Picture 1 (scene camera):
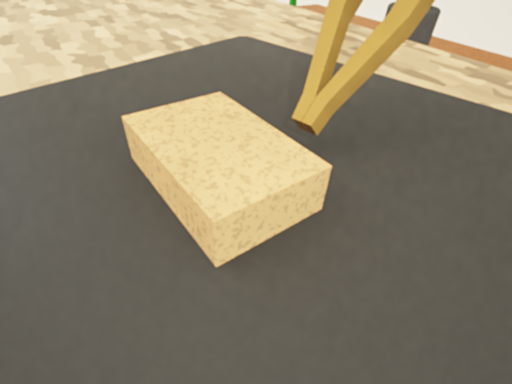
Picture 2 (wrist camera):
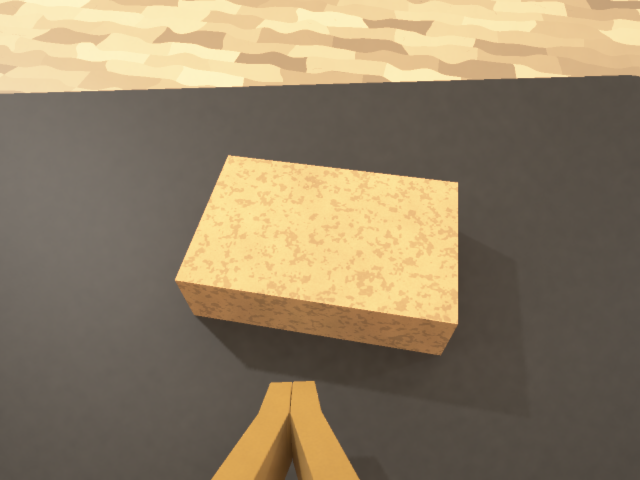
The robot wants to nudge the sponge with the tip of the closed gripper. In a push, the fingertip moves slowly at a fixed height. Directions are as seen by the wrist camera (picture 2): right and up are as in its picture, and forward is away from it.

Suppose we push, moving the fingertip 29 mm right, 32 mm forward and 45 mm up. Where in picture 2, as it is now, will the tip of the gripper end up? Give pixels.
(366, 268)

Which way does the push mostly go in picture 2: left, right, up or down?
up

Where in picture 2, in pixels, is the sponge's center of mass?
(327, 248)

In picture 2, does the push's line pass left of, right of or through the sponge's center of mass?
Right of it

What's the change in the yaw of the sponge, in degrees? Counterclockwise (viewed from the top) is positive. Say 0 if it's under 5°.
23

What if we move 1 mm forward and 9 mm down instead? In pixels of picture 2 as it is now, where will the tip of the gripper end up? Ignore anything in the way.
(293, 429)

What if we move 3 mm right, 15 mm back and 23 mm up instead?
(300, 349)
